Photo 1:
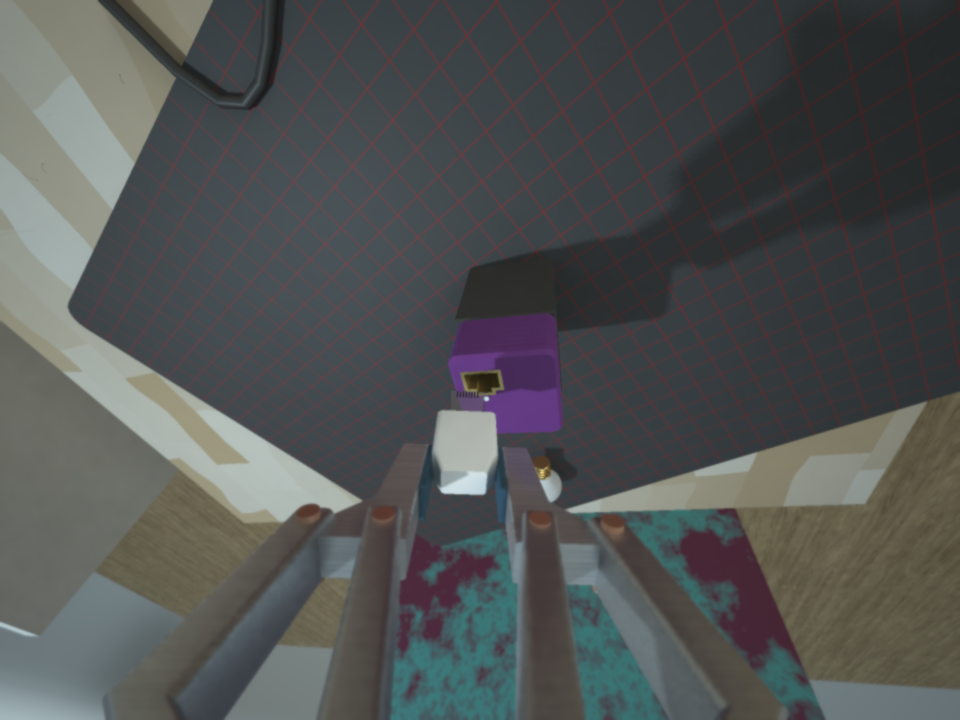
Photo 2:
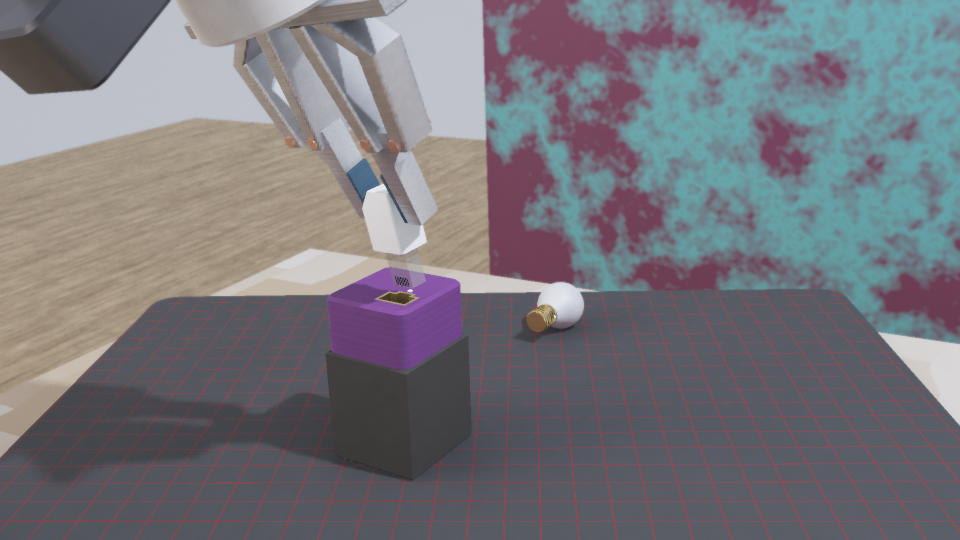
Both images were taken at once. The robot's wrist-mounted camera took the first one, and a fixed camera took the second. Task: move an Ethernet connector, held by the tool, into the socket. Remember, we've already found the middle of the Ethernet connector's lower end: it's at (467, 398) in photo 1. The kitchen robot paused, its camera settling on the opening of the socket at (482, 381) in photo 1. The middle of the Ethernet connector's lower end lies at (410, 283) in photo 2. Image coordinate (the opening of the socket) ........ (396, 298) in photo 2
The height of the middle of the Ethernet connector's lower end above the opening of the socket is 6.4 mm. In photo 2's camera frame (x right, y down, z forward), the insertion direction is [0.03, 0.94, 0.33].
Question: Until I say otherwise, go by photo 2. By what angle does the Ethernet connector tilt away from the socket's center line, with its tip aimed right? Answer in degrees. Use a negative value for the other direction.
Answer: 10.9

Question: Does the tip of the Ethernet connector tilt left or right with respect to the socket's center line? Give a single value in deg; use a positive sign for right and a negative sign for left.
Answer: 10.9

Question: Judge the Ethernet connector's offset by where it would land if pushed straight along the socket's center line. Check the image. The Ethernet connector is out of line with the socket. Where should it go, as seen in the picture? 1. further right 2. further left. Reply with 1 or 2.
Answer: 2

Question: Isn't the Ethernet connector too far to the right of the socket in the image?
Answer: Yes

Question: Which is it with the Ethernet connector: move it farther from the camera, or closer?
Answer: Move it farther from the camera, 1.4 mm.

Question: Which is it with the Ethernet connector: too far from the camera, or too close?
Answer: Too close to the camera, 1.4 mm.

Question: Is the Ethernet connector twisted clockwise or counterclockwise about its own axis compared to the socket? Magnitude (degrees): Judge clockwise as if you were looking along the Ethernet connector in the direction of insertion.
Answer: Clockwise, 13.0°
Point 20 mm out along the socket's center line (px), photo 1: (475, 422)
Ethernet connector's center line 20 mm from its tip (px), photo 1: (465, 436)
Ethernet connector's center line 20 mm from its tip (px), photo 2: (397, 234)
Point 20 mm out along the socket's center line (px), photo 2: (393, 249)
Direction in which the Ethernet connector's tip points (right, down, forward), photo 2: [0.22, 0.91, 0.35]
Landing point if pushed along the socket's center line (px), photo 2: (410, 299)
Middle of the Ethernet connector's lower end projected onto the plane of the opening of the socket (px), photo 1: (469, 386)

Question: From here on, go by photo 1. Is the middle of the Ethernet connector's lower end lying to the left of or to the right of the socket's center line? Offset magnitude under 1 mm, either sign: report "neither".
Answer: Left

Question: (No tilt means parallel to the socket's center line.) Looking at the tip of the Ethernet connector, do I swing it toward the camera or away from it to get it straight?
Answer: Toward
